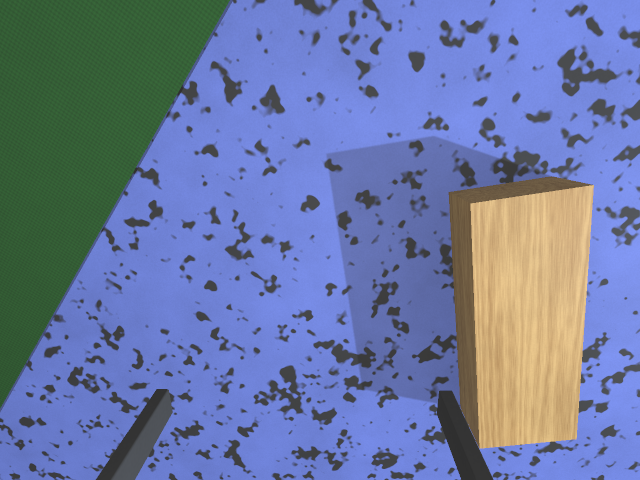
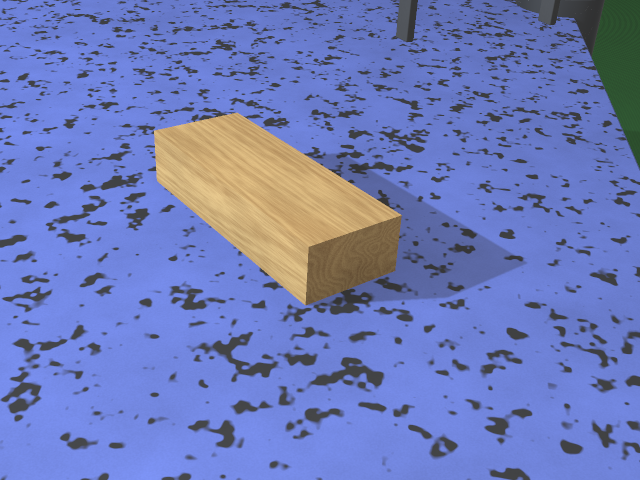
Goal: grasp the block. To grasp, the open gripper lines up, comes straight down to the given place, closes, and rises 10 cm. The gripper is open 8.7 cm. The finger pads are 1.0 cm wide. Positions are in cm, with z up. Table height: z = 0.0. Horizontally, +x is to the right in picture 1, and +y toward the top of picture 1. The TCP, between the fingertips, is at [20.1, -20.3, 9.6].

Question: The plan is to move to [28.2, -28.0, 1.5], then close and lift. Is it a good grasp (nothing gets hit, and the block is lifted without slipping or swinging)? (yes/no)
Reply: no
